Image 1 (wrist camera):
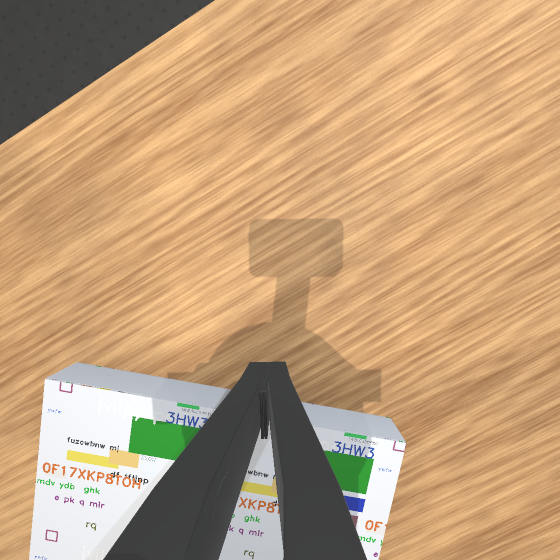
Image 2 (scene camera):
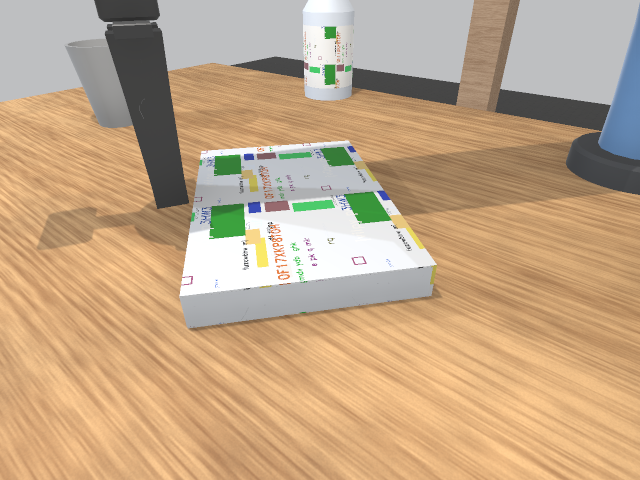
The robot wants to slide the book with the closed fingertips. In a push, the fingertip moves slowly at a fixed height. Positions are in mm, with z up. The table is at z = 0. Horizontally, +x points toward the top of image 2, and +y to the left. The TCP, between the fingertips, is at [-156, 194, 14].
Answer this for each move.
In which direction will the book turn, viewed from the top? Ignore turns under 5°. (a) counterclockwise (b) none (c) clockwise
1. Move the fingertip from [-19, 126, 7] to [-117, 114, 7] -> b
